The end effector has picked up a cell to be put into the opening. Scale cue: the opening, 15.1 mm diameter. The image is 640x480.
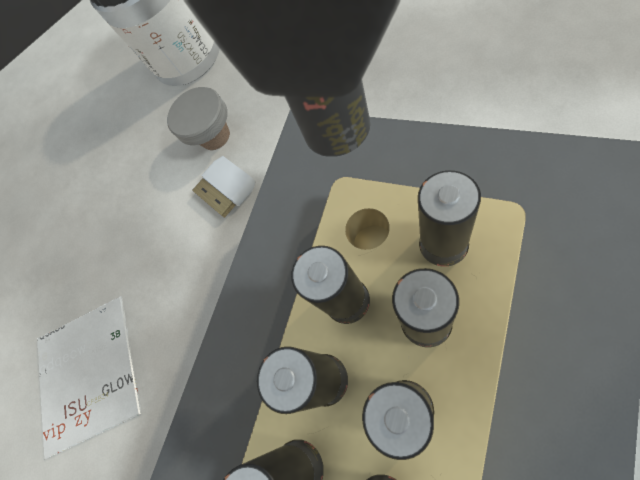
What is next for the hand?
Shift the cell 2.1 mm left and 1.2 mm towards the camera. Then slide it straight in.

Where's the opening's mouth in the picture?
[367, 228]

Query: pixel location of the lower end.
[337, 129]

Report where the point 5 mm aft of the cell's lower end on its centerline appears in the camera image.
[331, 113]

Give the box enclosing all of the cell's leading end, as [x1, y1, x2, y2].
[305, 102, 370, 157]

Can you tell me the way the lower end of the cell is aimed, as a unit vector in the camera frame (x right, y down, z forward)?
[0.25, 0.37, 0.90]

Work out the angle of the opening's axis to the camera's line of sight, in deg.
23

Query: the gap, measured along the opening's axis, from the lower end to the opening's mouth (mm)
53.2

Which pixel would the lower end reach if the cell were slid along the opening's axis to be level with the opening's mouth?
[371, 223]

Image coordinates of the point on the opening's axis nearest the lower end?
[329, 137]
